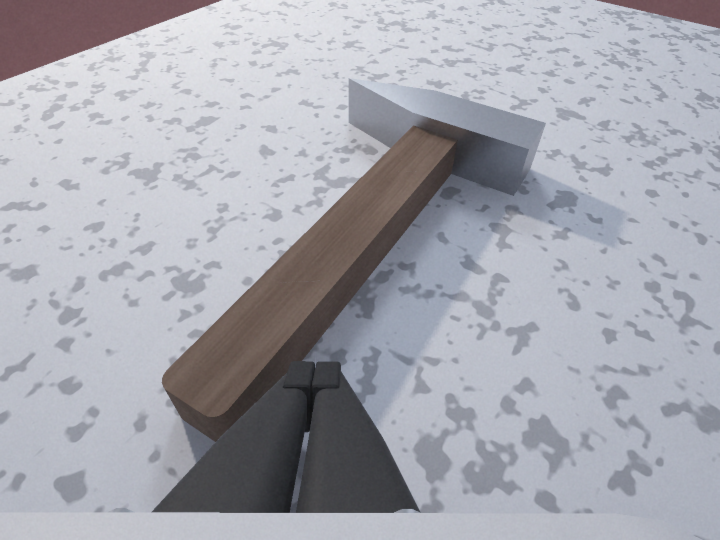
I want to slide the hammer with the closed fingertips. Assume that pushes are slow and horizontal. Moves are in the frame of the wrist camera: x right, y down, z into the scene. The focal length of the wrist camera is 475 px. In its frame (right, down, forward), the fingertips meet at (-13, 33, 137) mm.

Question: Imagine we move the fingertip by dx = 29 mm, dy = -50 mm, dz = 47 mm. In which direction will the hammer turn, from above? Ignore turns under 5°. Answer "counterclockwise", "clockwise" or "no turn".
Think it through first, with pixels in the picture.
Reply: The push goes from (315, 382) to (402, 223).
In the picture, it goes mostly up.
The center of mass is at (442, 143).
The push's line passes through the center of mass.
Pushing up, through the center of mass, slides it with almost no turn.
Answer: no turn
